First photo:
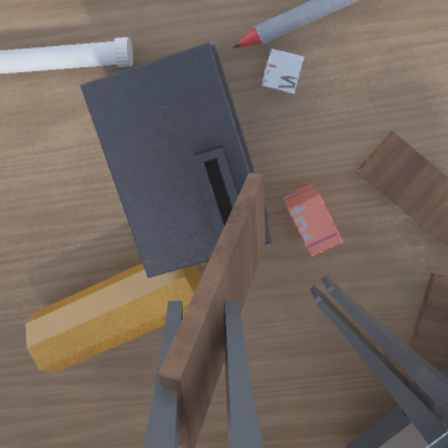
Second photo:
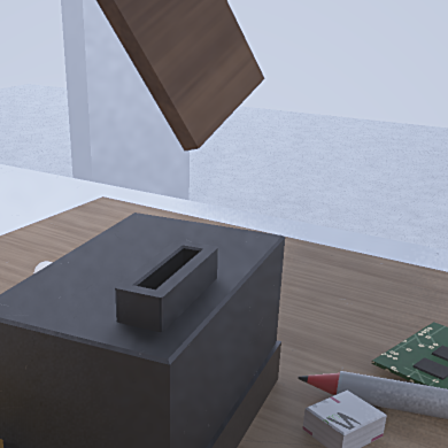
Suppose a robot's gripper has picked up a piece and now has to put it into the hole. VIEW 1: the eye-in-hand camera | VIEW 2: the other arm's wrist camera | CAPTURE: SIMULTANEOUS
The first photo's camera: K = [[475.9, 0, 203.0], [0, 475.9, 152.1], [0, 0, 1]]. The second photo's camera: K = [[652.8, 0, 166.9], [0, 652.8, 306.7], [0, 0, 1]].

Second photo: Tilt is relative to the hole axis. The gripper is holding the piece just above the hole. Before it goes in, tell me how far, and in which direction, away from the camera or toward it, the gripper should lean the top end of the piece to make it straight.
9 degrees, away from the camera
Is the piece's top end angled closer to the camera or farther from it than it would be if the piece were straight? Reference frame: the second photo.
It's angled closer to the camera.
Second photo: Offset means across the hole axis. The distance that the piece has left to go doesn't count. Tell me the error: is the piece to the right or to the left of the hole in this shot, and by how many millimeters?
To the right, 12.9 millimeters
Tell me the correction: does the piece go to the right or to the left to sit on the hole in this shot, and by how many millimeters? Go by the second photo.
To the left, 12.9 millimeters
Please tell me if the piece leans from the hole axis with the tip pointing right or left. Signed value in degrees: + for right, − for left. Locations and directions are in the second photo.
30
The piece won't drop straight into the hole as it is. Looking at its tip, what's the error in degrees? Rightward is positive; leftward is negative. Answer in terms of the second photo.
+30°
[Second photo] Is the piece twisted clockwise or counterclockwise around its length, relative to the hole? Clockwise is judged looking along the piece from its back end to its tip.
clockwise
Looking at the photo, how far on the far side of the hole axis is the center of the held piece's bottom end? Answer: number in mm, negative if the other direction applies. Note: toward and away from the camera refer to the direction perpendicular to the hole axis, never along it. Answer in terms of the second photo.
-4.4
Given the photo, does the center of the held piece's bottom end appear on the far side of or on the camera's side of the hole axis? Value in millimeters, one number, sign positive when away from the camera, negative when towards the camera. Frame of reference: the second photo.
-4.4
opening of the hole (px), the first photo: (220, 194)
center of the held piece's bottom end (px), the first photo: (257, 208)
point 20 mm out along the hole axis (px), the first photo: (219, 207)
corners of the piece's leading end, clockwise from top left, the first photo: (249, 172), (263, 174), (265, 241), (252, 238)
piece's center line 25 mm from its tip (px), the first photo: (235, 264)
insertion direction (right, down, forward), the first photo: [0.05, -0.15, 0.99]
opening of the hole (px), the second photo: (170, 265)
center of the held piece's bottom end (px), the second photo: (226, 114)
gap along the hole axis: 39.2 mm
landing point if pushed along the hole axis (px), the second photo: (220, 273)
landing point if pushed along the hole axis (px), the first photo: (251, 182)
